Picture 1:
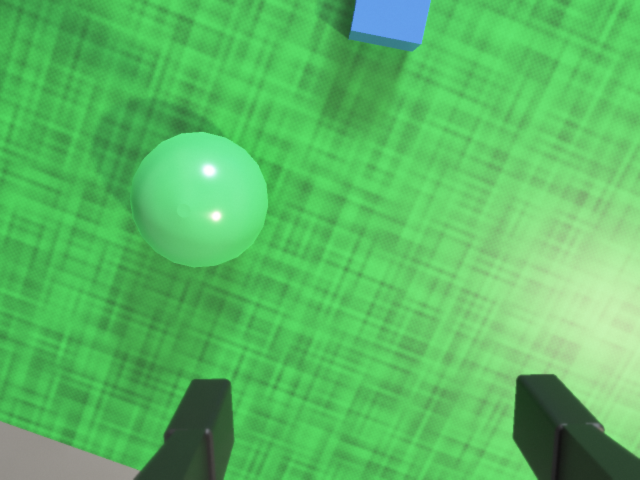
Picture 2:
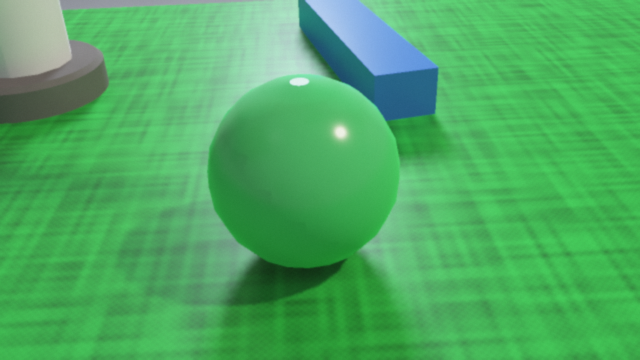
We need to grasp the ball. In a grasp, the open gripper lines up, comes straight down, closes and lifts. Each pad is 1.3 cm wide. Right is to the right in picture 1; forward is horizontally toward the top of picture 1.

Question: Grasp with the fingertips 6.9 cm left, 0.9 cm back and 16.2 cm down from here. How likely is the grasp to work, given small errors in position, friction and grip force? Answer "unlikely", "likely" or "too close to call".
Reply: unlikely
